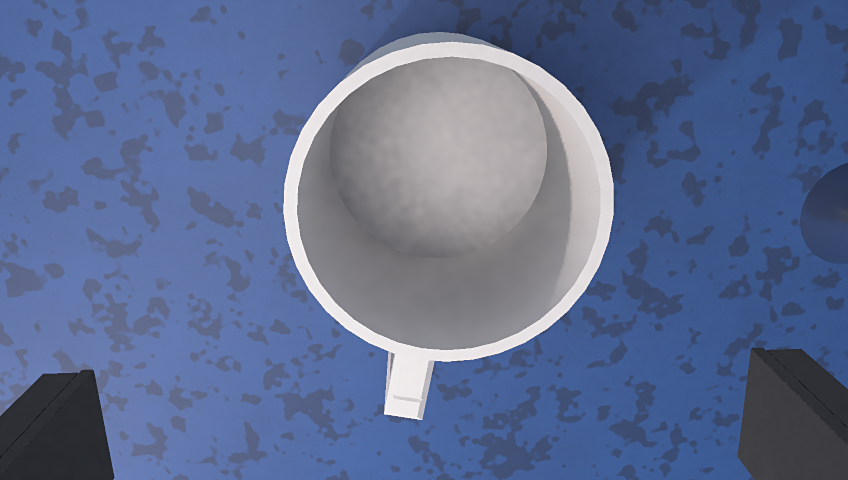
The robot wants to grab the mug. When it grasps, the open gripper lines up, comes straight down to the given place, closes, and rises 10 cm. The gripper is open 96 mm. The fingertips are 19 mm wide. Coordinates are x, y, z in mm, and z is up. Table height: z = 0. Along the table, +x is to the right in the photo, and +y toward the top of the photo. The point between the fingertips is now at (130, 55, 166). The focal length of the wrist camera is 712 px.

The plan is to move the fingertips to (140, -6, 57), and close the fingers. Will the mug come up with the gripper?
Yes.
